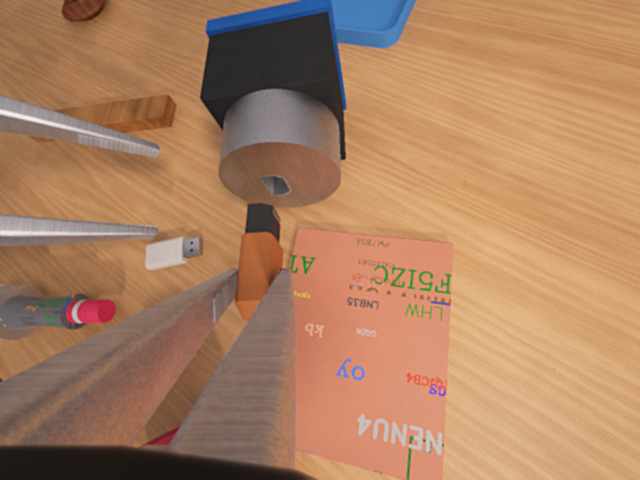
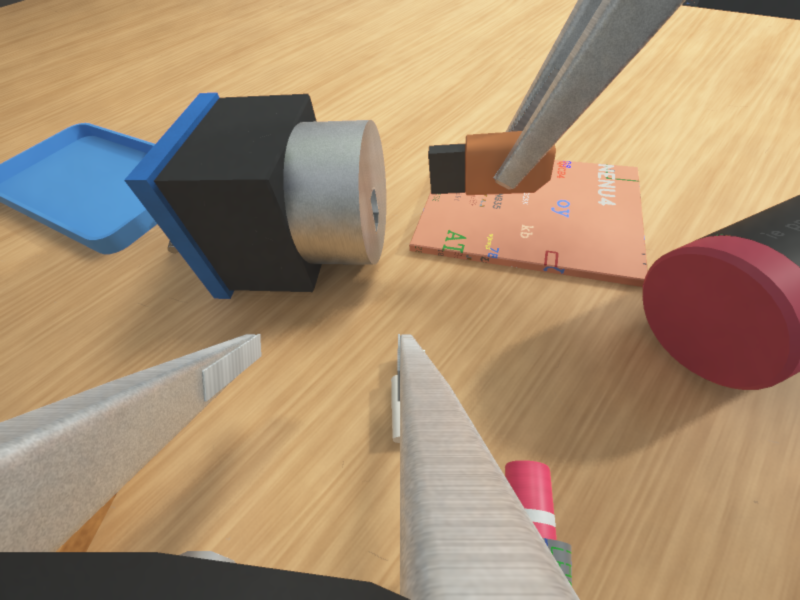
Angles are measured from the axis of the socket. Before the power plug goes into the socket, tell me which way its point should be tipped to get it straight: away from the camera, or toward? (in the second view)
Toward

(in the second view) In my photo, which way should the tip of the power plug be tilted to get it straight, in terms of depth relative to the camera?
Toward the camera

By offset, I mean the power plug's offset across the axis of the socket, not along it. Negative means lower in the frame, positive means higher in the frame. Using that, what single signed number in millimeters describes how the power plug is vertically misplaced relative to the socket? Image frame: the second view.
+17.9 mm

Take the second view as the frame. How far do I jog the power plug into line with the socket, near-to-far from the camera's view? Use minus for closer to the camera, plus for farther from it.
+10.6 mm

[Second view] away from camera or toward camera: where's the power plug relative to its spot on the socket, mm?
toward camera, 10.6 mm

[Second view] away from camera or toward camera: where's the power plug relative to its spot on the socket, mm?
toward camera, 10.6 mm

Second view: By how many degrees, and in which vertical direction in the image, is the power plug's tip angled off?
2° down

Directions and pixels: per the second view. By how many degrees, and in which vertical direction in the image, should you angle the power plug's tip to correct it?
2° up

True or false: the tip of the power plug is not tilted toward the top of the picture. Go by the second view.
True
